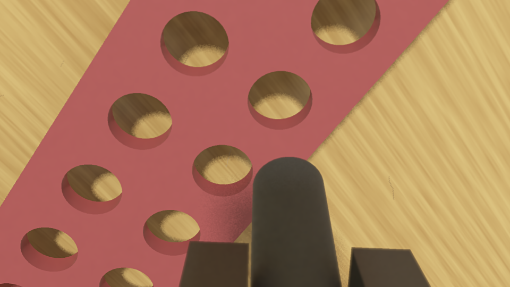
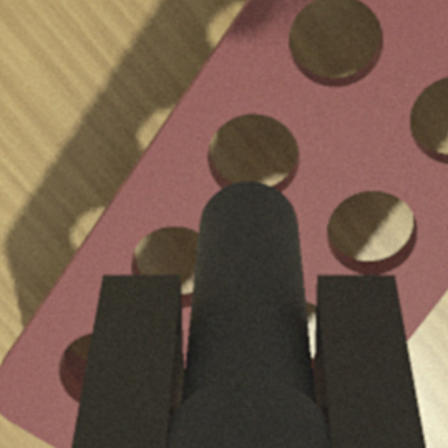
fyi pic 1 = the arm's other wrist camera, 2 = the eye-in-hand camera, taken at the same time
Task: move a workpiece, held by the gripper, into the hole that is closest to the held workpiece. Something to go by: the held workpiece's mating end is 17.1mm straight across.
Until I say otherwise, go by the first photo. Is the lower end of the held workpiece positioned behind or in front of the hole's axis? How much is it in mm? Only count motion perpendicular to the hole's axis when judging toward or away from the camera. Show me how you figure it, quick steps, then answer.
The first photo: tip at [288, 185], hole at [280, 101]
The second photo: tip at [248, 224], hole at [253, 157]
Let g be the gap along the axis, d the offset away from the first photo's camera, and s the offset to the right in the first photo
s ≈ -0.4 mm
In the first photo it looks 20.3 mm out along the axis: 0.43 g + 0.9 d = 20.3
In the second photo it looks 11.6 mm out along the axis: 0.34 g - 0.92 d + 0.2 s = 11.6
Solving: g = 41.6 mm, d = 2.7 mm
So: behind, 2.7 mm
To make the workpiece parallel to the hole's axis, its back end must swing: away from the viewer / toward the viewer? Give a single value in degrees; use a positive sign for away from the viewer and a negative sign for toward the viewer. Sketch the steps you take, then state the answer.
Tip at [288, 185]
30 mm back along its center line: [294, 267]
If it were straight, that would be at [297, 269]
The difference has a component of 2.9 px toward the viewer
At about 3.89 px/mm, that's 2.9 / 3.89 = 0.7 mm
Its back end leans asin(0.7 / 30) = 1° that way, so its tip points away from the viewer
So: 1
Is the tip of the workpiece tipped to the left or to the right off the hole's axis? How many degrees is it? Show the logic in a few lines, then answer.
Tip at [288, 185]
30 mm back along its center line: [294, 267]
If it were straight, that would be at [297, 269]
The difference has a component of 3.0 px to the left
At about 5.08 px/mm, that's 3.0 / 5.08 = 0.6 mm
Its back end leans asin(0.6 / 30) = 1° that way, so its tip points to the right
So: right, 1°
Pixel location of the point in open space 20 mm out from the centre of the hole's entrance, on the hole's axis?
[283, 133]
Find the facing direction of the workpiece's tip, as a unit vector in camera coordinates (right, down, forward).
[0.01, -0.47, 0.88]
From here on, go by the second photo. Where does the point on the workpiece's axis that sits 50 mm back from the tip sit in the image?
[248, 385]
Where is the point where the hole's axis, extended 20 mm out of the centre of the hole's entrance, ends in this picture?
[251, 193]
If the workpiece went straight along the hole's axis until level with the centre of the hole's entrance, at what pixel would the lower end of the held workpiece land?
[253, 145]
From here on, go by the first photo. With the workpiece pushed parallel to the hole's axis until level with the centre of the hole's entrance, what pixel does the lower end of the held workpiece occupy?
[279, 109]
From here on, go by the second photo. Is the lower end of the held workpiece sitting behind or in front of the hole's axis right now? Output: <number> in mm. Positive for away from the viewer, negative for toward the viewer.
-2.6
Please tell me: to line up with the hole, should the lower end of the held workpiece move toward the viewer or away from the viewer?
away
